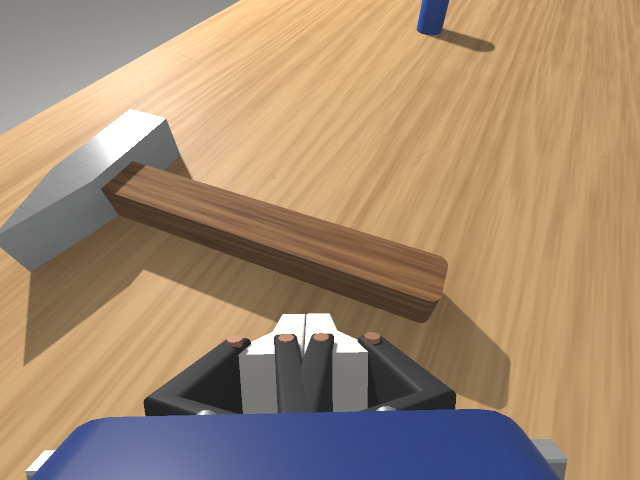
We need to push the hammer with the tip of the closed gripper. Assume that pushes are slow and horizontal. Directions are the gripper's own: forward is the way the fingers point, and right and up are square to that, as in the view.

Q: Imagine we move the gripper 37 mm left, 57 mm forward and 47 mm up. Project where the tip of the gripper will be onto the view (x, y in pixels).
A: (231, 198)

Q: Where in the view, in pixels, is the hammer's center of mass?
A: (122, 179)

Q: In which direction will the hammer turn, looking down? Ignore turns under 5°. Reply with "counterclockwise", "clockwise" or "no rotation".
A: counterclockwise
